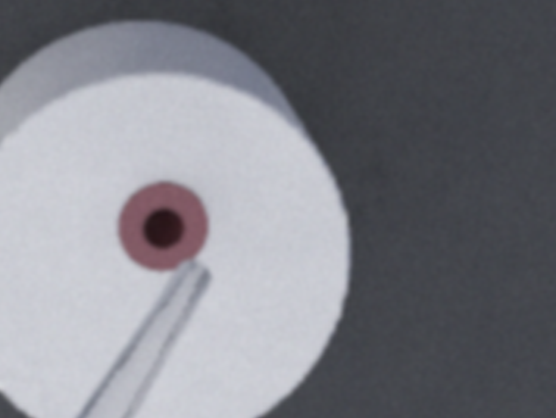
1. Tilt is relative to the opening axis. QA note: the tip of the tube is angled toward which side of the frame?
Right
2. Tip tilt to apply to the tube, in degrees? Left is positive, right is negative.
+12°
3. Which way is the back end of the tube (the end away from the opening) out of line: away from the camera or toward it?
Toward it
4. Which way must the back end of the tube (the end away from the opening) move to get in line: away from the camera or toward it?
Away from the camera
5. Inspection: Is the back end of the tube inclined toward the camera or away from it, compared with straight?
The back end is inclined 10° toward the camera.
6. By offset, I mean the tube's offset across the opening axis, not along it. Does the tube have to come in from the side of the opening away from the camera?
No
